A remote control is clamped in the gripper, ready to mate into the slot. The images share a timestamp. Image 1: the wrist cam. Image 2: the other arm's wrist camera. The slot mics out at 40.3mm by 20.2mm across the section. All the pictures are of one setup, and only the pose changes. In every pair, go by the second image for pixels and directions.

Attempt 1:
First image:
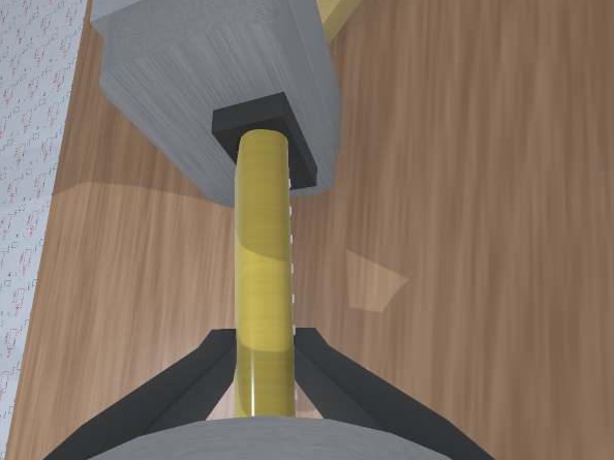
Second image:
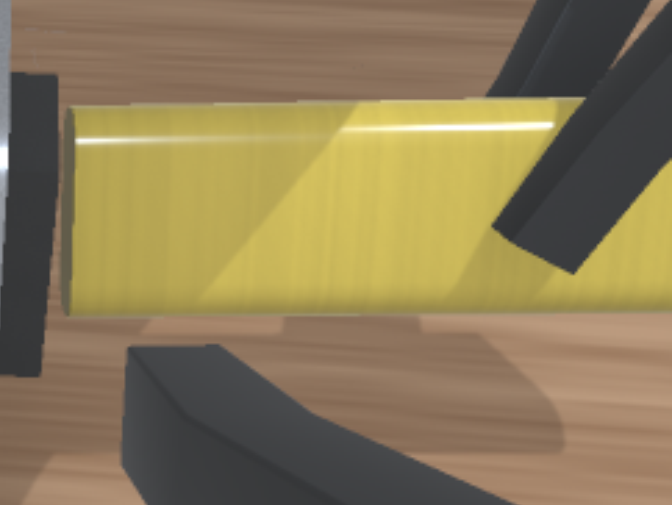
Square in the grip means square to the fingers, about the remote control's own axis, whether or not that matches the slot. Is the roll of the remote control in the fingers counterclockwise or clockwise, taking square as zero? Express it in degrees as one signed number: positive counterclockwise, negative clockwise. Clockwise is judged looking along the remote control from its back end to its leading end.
-9

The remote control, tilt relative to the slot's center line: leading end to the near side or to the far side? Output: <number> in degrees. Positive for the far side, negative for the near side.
-3

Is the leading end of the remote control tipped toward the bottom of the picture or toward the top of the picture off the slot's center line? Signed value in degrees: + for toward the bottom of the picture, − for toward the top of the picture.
2

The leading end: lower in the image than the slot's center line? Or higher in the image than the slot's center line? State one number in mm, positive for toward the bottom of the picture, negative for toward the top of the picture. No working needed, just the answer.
-3.3

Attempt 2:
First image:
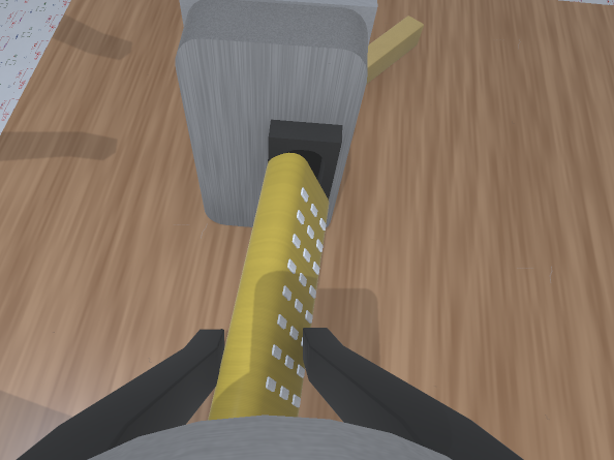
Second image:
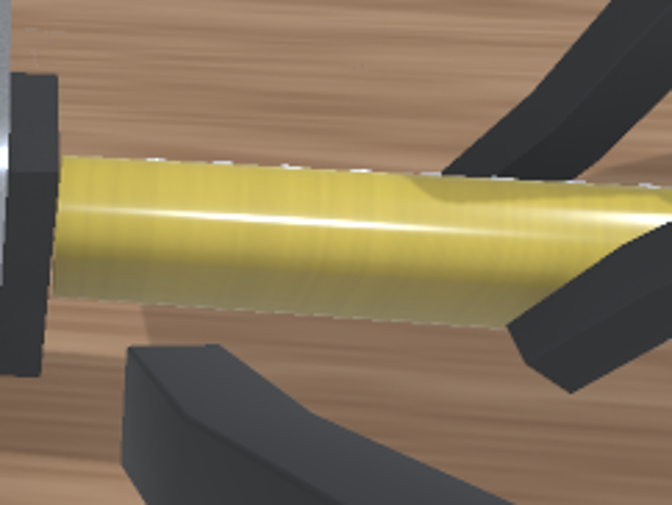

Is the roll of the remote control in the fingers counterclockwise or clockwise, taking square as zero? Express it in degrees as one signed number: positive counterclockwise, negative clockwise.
30

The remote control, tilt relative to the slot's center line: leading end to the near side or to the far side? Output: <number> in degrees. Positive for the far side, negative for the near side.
4

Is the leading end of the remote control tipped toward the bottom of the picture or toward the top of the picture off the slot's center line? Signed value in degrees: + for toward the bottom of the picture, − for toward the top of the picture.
-2

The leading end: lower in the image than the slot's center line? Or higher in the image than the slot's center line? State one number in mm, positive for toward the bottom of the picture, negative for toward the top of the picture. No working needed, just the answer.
-0.1

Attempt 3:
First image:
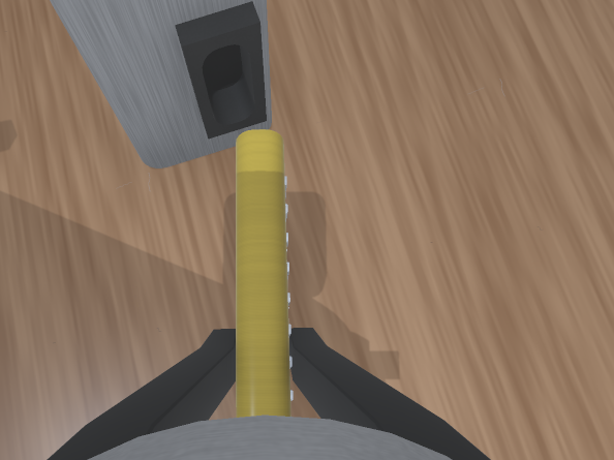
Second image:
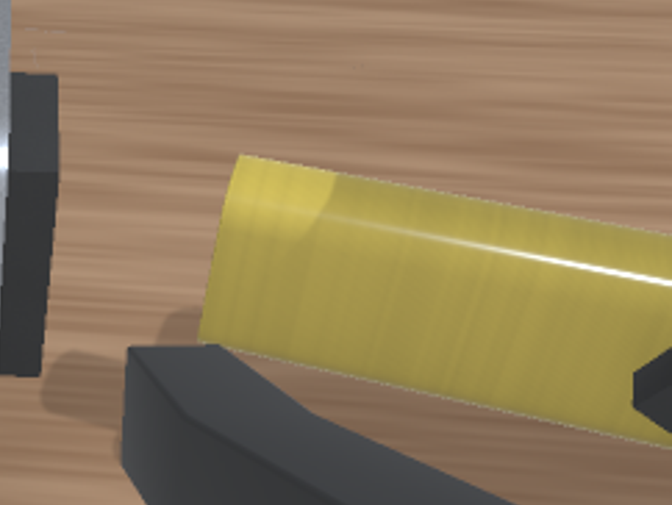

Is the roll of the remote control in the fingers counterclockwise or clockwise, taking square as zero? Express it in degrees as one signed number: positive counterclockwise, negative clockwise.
0

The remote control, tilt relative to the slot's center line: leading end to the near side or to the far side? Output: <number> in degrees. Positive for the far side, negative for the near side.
13

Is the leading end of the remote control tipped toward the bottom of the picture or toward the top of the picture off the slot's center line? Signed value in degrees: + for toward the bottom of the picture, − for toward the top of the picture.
-10

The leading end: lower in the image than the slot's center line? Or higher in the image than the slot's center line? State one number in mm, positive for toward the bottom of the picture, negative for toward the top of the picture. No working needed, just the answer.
3.1

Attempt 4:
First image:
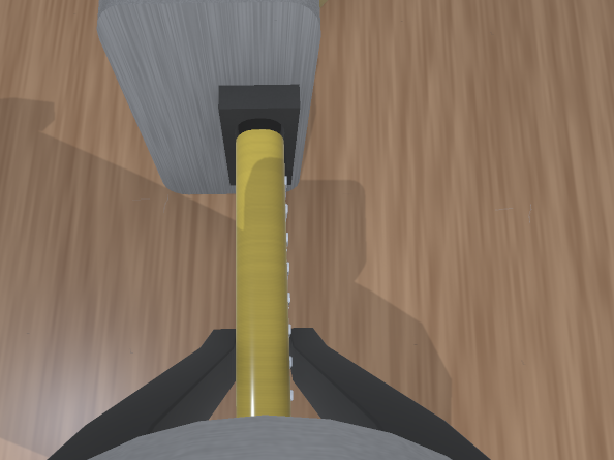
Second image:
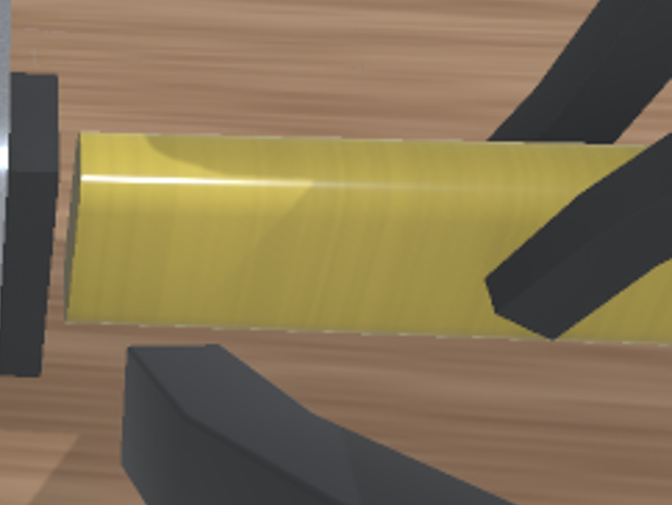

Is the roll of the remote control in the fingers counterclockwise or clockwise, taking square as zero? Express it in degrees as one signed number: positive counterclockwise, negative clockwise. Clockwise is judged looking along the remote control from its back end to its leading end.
0

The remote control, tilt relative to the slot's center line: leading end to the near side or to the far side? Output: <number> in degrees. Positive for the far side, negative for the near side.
0

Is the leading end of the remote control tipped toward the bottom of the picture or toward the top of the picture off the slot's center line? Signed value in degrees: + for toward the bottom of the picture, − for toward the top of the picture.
0

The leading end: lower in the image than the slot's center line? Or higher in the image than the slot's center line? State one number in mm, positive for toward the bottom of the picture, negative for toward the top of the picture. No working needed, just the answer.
0.0

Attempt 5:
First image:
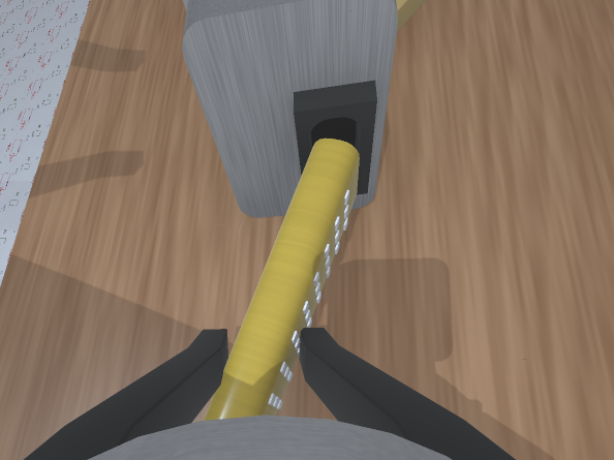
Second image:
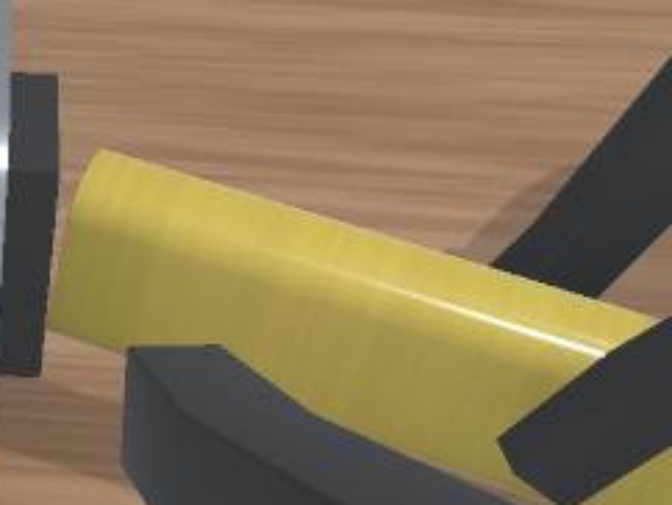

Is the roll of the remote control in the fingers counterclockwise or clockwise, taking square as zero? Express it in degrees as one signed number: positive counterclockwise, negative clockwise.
11

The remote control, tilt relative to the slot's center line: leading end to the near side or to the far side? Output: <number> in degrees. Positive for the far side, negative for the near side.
14

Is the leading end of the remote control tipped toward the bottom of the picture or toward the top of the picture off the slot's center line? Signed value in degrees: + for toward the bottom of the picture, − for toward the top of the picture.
-16

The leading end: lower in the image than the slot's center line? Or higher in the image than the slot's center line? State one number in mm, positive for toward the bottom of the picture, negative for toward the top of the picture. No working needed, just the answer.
2.3

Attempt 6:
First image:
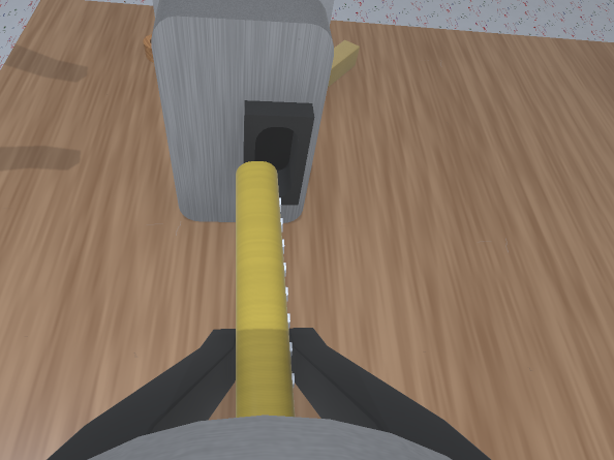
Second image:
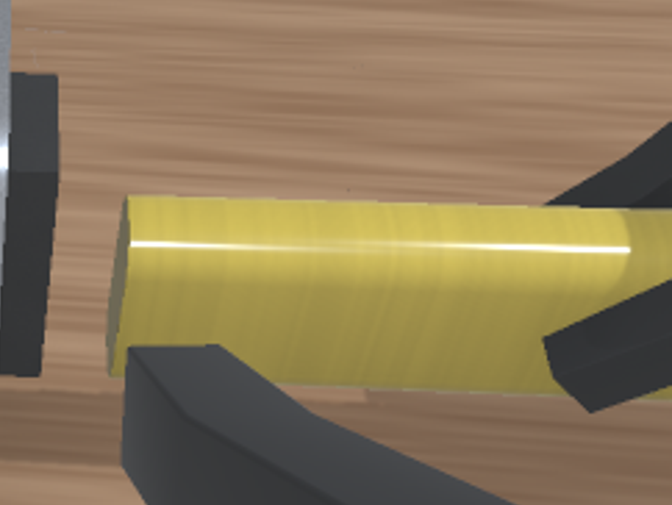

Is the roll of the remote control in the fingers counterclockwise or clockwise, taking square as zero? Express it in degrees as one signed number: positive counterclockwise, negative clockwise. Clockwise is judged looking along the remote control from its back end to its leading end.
0

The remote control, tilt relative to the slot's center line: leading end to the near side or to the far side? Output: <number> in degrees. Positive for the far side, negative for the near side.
0

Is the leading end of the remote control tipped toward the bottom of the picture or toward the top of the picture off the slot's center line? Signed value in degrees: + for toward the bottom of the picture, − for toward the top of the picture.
0

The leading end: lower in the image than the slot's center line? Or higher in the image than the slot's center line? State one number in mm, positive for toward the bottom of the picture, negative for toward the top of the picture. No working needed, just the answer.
11.0
